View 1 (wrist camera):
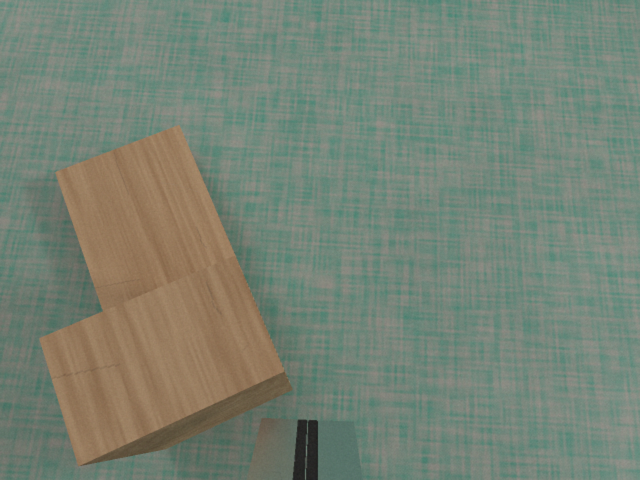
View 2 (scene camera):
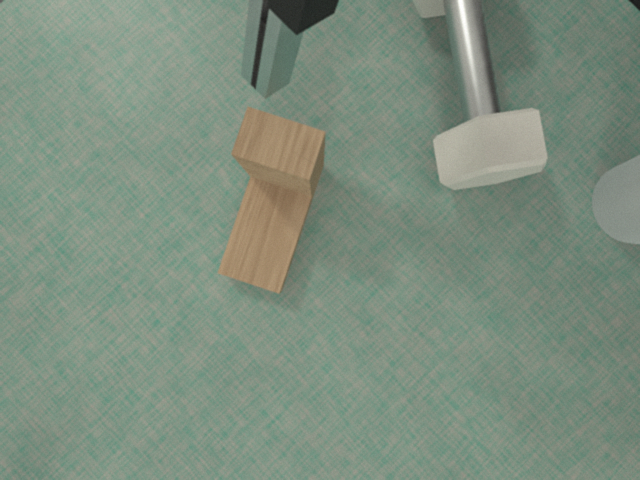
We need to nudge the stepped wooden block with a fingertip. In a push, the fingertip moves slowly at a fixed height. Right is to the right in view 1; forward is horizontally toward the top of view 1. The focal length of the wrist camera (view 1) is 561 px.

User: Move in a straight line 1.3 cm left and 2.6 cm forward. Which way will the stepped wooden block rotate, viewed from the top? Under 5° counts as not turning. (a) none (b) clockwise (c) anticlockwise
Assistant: c

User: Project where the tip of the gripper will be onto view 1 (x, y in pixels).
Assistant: [247, 338]

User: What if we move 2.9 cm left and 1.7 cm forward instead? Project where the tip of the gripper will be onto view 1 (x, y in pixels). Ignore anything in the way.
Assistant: [176, 381]

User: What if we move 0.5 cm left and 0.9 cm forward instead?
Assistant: [283, 418]

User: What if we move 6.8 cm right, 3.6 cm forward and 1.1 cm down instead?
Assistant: [575, 306]

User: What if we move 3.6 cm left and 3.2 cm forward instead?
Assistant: [152, 314]

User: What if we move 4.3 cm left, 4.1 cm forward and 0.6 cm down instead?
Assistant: [130, 280]
